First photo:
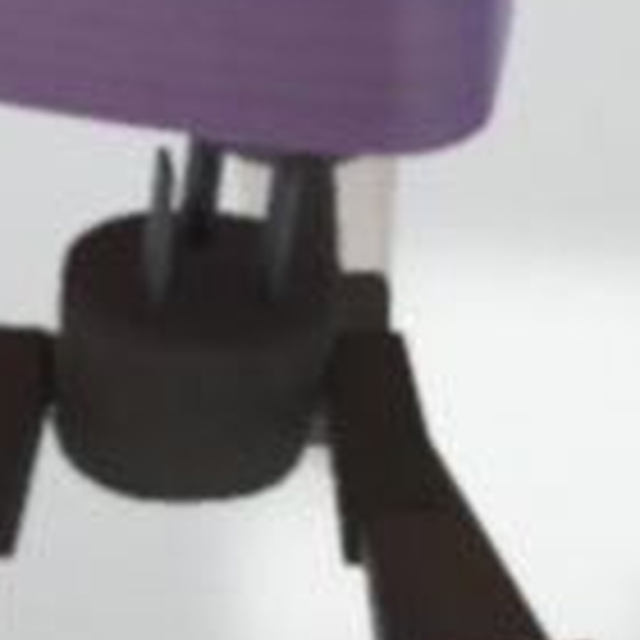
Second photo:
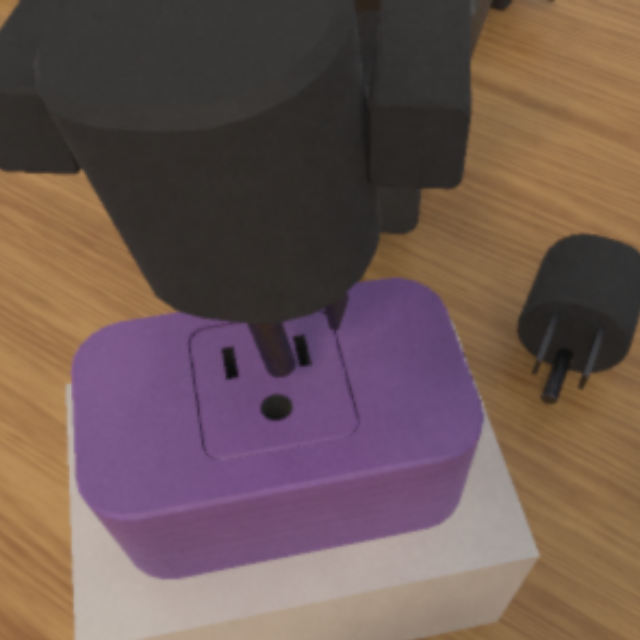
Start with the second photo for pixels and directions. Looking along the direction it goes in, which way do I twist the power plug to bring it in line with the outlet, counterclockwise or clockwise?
Twist it 27.3° counterclockwise.
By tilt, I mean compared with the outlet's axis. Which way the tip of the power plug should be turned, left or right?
It should be turned to the left.
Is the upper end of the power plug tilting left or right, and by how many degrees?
Left, 8.2 degrees
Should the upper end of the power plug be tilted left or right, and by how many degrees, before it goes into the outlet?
Right, 8.2 degrees
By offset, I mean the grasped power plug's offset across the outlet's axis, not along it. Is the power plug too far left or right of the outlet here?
right
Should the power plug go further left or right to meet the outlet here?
left
